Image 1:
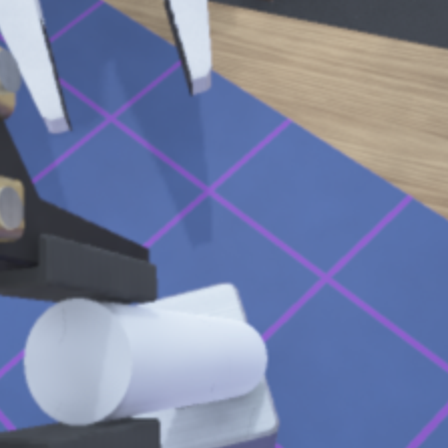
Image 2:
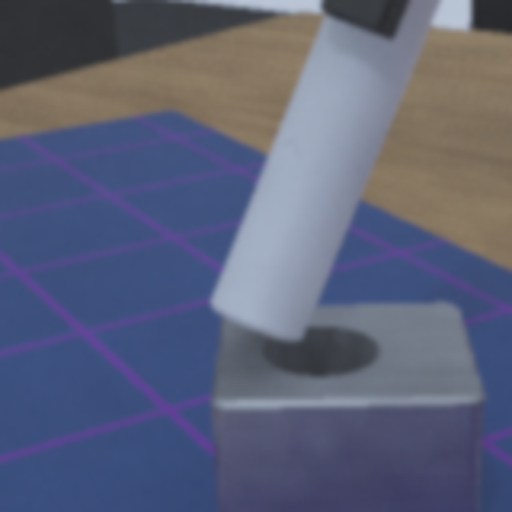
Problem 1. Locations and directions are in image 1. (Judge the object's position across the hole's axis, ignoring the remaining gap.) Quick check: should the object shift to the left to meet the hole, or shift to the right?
It should shift to the left.

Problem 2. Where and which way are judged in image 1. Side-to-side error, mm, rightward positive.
13.1 mm

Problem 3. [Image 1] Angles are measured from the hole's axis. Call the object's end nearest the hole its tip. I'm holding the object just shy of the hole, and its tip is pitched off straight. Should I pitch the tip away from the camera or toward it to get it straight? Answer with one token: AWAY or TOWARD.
TOWARD

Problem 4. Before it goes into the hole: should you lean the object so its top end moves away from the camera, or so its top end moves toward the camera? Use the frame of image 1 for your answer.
away

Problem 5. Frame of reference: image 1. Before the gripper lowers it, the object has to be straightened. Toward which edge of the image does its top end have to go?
Right

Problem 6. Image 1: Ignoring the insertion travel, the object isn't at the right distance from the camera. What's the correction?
Move it farther from the camera.

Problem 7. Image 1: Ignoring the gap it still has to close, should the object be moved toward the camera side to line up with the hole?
No

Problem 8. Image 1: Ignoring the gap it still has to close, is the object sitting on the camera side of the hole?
Yes
